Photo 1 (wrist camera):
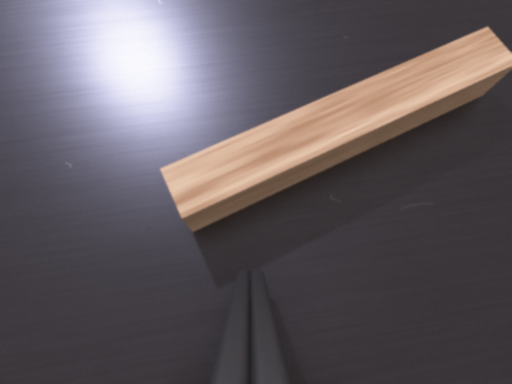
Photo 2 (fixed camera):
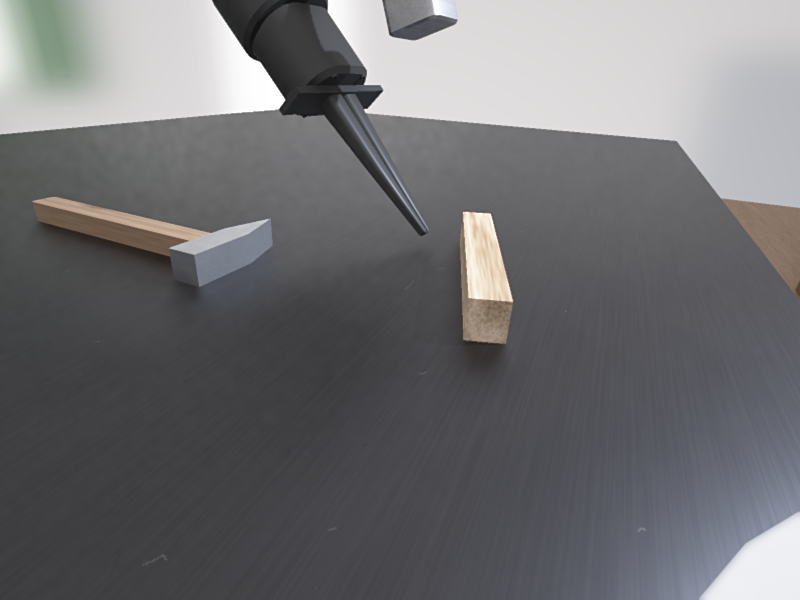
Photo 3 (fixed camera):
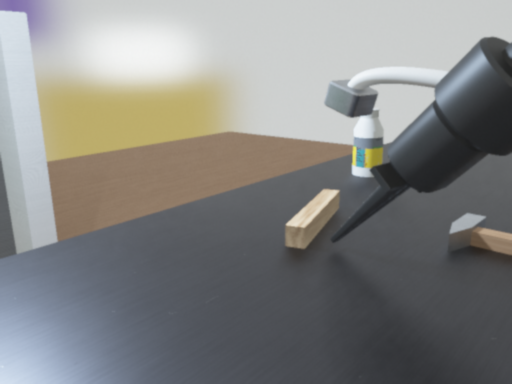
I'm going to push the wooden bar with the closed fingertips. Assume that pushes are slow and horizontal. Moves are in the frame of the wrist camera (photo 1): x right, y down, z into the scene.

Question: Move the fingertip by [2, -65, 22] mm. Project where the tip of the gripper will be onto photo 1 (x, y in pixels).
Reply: [256, 114]

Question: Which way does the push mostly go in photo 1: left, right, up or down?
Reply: up

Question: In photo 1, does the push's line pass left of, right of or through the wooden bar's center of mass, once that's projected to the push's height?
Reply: Left of it

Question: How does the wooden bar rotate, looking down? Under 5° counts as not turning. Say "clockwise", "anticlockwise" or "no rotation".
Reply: clockwise

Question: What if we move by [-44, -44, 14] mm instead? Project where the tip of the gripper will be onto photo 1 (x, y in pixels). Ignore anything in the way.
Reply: [146, 162]
